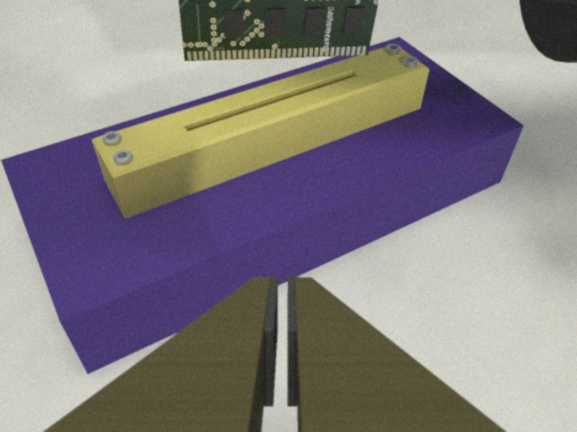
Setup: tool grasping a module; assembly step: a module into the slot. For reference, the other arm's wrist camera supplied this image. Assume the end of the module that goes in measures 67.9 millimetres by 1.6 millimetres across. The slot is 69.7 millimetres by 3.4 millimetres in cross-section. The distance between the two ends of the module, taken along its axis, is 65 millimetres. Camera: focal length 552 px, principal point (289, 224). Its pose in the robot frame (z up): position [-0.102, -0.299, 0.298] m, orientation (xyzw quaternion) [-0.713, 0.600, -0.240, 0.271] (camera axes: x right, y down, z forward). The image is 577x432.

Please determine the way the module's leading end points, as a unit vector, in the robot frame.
[0.05, 0.05, -1.00]
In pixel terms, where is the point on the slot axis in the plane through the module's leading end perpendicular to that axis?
(275, 80)
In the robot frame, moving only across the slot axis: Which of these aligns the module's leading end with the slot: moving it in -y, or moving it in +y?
-y
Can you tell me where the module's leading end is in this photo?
(278, 57)
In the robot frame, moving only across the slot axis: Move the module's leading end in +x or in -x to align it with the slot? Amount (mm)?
15.1 mm -x
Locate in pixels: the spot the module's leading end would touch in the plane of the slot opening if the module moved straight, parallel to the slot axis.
(278, 74)
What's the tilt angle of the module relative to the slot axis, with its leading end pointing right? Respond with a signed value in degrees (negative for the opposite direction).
-2
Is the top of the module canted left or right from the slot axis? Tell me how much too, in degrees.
2° right
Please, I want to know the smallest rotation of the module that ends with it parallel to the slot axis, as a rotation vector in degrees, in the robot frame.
[-3, 3, 0]
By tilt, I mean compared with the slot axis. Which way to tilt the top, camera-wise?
Away from the camera.
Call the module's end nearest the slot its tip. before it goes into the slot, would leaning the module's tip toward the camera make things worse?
no
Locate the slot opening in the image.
(275, 98)
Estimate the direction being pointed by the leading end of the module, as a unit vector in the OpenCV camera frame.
[-0.06, 0.63, 0.77]
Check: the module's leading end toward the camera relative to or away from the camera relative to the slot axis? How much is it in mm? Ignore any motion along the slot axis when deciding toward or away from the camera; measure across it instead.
15.2 mm away
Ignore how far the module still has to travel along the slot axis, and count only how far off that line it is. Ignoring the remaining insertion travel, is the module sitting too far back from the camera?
Yes.
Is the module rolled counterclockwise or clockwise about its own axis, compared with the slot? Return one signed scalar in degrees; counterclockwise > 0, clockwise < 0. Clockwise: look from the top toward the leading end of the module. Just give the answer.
-22
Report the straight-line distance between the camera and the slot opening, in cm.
20.3 cm
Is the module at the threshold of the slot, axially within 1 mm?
No
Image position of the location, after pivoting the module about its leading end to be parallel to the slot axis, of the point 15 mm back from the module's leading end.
(278, 18)
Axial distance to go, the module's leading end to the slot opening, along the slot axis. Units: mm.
7.3 mm
